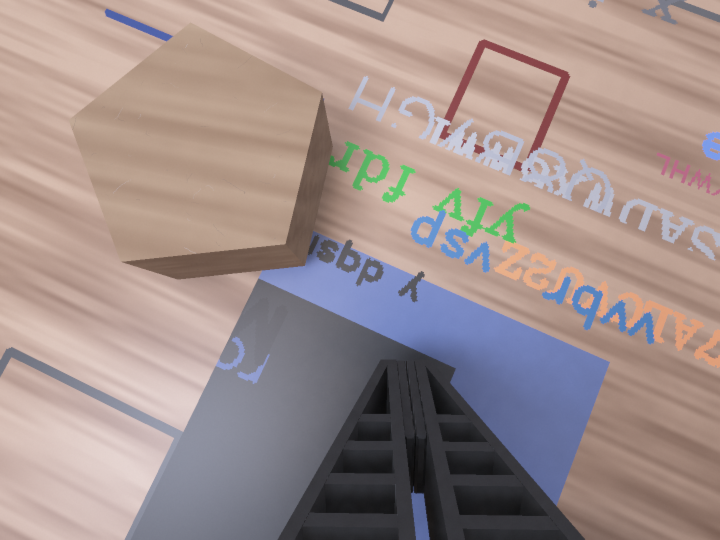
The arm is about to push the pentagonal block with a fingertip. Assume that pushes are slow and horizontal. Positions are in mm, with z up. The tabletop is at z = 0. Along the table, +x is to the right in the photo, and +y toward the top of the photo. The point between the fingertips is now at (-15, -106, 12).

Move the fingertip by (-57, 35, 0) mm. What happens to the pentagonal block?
It slides, and turns clockwise by about 25° (seen from above).

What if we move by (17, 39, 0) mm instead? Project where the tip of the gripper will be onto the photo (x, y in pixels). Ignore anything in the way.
(470, 221)

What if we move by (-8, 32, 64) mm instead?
(371, 136)

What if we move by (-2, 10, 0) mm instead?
(393, 339)
